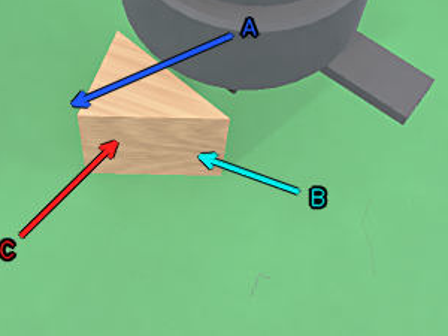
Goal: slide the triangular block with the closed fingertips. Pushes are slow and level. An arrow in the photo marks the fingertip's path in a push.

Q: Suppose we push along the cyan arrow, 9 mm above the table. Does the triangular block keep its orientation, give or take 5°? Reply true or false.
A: true
